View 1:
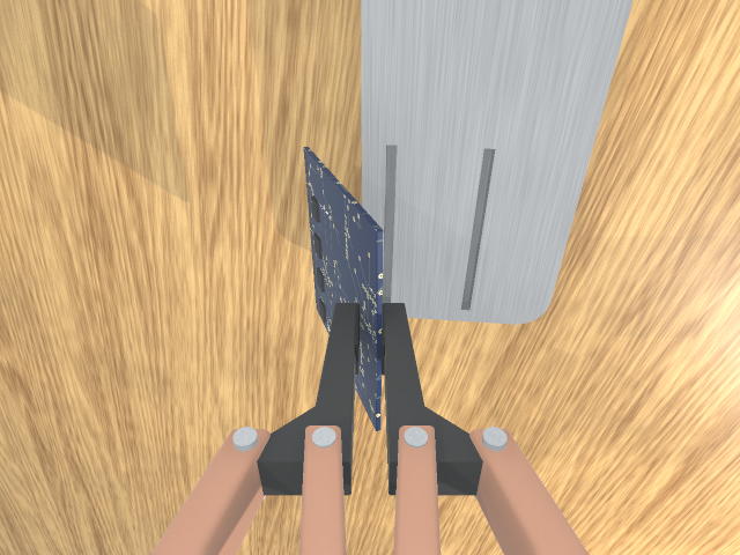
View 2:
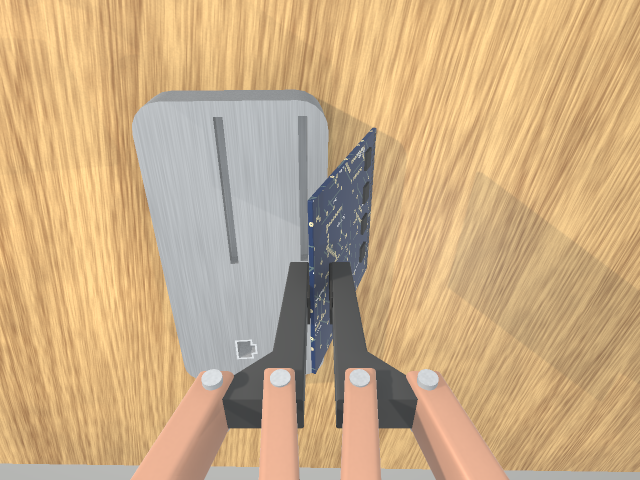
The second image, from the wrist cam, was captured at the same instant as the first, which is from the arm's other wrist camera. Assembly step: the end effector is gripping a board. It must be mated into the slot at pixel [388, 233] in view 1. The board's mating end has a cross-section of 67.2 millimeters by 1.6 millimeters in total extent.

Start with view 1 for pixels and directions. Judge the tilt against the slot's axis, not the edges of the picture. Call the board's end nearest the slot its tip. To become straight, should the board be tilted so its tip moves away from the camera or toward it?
It should be tilted so its tip moves toward the camera.
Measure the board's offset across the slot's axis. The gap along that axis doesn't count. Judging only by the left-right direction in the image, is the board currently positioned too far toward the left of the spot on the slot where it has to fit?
Yes
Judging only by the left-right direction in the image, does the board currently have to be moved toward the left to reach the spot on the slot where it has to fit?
No
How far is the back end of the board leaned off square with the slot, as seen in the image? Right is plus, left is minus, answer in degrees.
25°
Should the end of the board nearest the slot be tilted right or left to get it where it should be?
right
